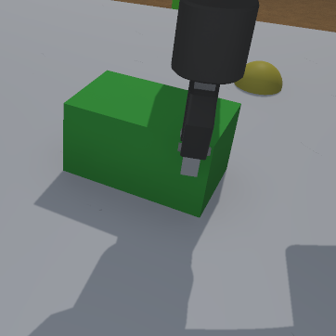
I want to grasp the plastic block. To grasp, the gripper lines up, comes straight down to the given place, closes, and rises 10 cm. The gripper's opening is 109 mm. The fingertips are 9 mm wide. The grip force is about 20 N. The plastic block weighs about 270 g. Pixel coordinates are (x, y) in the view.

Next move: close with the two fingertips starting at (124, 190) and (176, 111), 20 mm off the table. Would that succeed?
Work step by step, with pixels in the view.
Way in: clear.
The fingers overlap it by 31 mm from their tips.
Width at the pads: 61 mm
Once gripped, the pads press on it head-on.
Weight: about 270 g
Center of mass: (149, 137), 4 mm horizontally from the middle of where it's gripped
The pads can hold that.
Answer: Yes.
